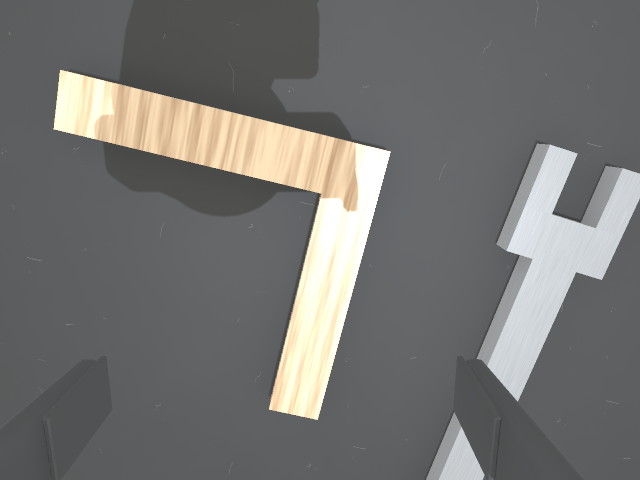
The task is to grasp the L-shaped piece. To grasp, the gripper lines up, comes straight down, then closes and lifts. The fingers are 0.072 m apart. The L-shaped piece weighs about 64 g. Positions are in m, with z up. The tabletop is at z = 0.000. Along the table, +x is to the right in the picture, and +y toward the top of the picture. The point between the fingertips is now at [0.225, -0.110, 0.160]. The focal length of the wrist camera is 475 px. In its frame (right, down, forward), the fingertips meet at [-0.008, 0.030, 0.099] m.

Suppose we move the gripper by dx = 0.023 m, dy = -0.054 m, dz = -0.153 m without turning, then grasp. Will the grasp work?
Yes
